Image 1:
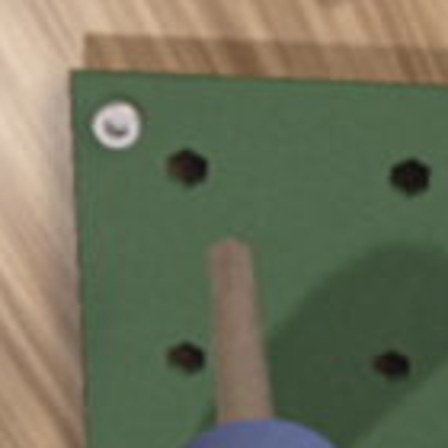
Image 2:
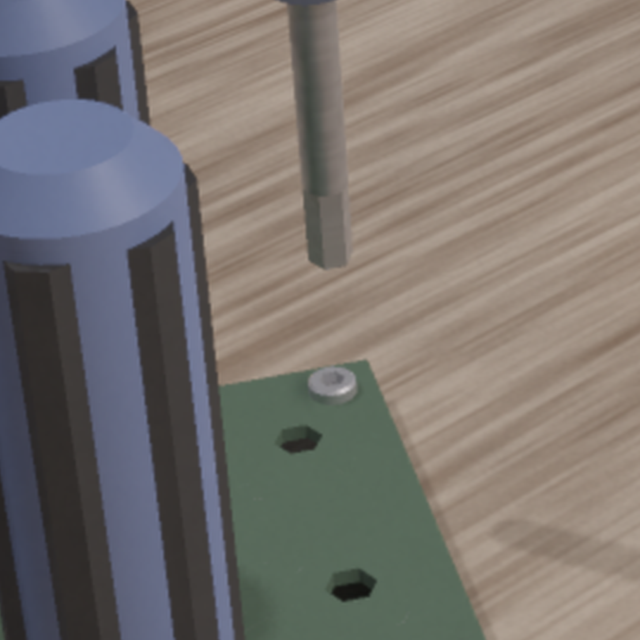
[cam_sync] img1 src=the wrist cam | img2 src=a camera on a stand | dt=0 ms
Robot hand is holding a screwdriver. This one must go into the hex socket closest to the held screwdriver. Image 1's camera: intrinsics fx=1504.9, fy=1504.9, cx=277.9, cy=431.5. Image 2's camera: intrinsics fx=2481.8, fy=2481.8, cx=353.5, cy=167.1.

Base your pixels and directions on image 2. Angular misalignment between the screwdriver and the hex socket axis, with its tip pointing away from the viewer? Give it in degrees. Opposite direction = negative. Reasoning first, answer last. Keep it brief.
Tip at (330, 258)
30 mm back along its center line: (312, 19)
If it were straight, that would be at (312, 4)
The difference has a component of 13.4 px toward the viewer
At about 4.52 px/mm, that's 13.4 / 4.52 = 3.0 mm
Its tail end leans asin(3.0 / 30) = 6° that way, so its tip points away from the viewer
So: 6

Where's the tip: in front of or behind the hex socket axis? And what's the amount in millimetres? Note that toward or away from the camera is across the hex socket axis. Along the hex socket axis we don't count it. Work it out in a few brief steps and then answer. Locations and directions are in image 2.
Image 2: tip at (330, 258), hex socket at (298, 439)
Image 1: tip at (228, 256), hex socket at (186, 169)
Let g be the gap along the axis, d the offset away from image 2's camera, and s the offset to the right in image 2
s ≈ 5.1 mm
In image 2 it looks 18.7 mm out along the axis: 0.81 g + 0.59 d - 0.01 s = 18.7
In image 1 it looks 5.4 mm across the axis (right is positive): -1.0 d + 0.05 s = 5.4
Solving: g = 26.9 mm, d = -5.1 mm
So: in front, 5.1 mm
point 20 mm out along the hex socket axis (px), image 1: (174, 254)
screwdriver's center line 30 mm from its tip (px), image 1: (247, 437)
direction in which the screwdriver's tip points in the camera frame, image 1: [-0.08, -0.61, 0.79]
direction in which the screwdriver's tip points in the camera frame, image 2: [0.05, 0.81, 0.59]
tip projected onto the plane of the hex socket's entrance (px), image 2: (345, 463)
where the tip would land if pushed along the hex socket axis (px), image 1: (238, 139)
